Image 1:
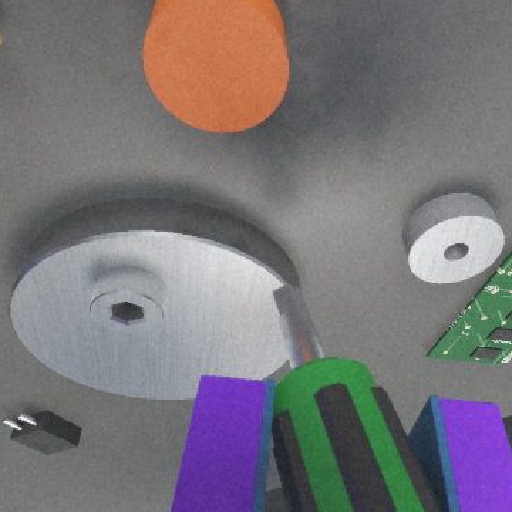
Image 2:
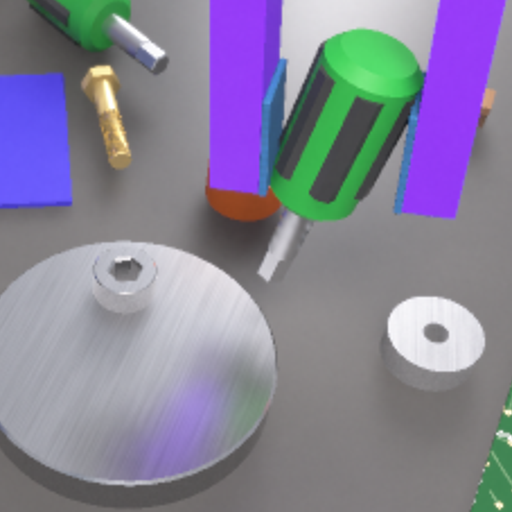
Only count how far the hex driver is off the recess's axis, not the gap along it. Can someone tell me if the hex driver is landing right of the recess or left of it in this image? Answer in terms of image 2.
It's landing right of it.

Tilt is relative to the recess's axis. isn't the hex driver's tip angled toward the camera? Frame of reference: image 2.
yes

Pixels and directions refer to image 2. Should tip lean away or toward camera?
away

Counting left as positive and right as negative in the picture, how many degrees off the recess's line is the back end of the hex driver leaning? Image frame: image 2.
-11°

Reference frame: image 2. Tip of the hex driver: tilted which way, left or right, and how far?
11° to the left
